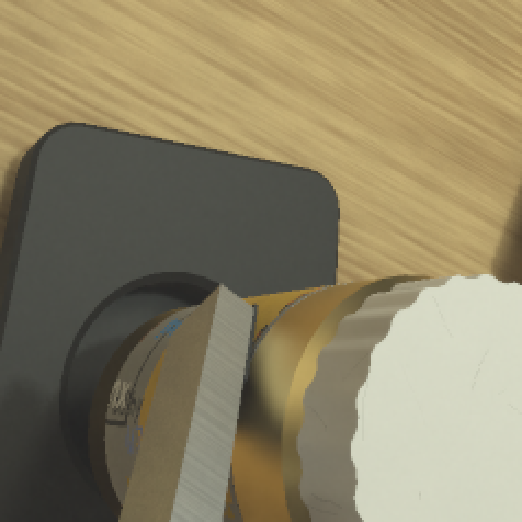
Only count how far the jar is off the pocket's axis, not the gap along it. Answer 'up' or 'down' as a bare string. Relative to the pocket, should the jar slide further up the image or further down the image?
up
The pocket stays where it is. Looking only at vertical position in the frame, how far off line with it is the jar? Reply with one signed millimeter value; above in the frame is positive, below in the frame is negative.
-6.0 mm
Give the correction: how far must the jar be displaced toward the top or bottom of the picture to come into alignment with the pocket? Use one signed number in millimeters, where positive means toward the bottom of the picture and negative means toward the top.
-6.0 mm
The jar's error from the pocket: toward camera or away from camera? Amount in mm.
Toward camera, 0.9 mm.
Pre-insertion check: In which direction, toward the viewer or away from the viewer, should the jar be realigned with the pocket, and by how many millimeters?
Away from the viewer, 0.9 mm
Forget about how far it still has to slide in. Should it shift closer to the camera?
No
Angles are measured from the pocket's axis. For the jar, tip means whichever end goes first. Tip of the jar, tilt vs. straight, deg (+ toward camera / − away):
2°
